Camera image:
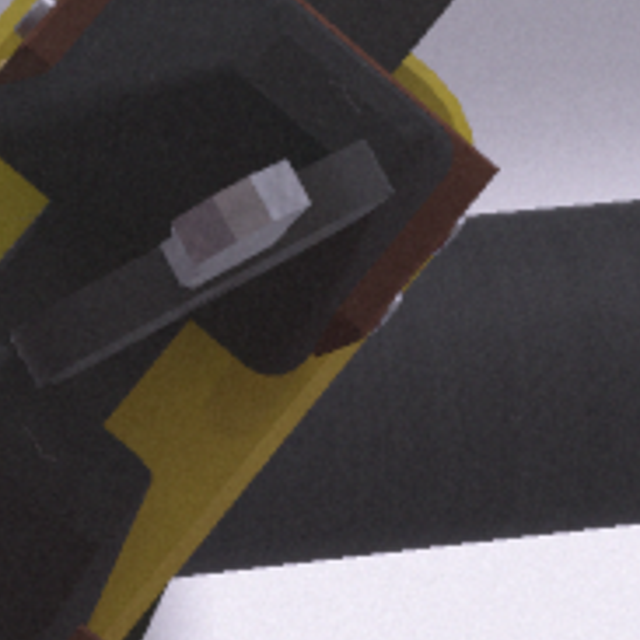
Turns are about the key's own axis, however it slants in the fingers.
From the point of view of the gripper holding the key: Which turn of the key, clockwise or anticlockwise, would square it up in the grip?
Clockwise
